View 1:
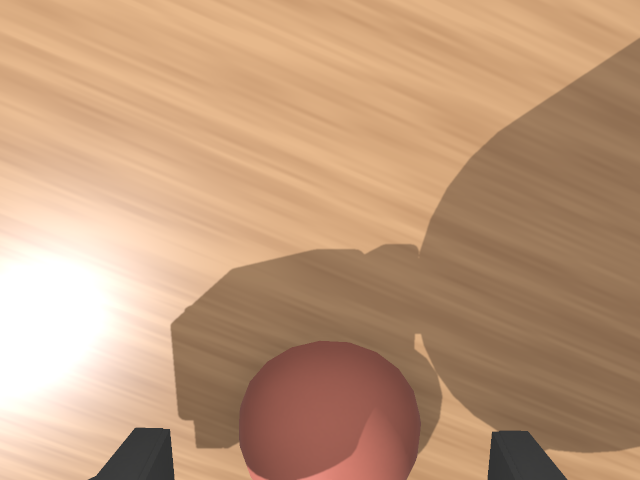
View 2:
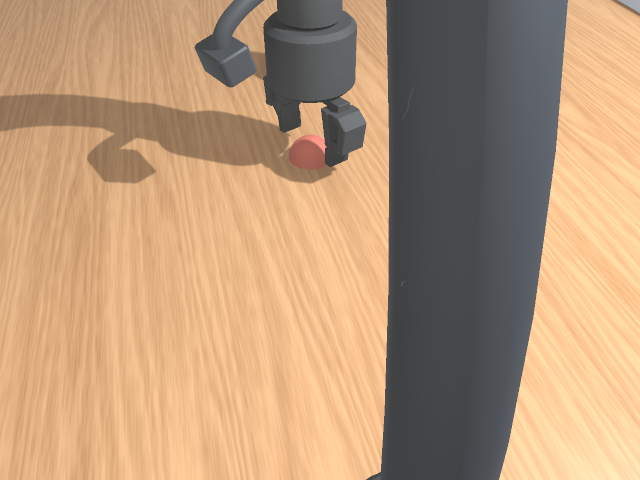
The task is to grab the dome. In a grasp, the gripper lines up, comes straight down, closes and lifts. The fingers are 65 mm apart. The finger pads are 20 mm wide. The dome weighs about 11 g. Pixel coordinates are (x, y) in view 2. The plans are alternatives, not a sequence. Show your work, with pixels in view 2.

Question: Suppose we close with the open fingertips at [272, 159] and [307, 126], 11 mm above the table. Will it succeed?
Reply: Way in: clear.
The fingers overlap it by 7 mm from their tips.
They meet a corner or a slope.
That's too steep for friction to hold.
Answer: No.

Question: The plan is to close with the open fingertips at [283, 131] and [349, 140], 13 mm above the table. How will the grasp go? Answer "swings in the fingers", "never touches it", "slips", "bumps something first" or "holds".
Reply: Way in: clear.
The fingers overlap it by 6 mm from their tips.
They meet a corner or a slope.
That's too steep for friction to hold.
Answer: slips
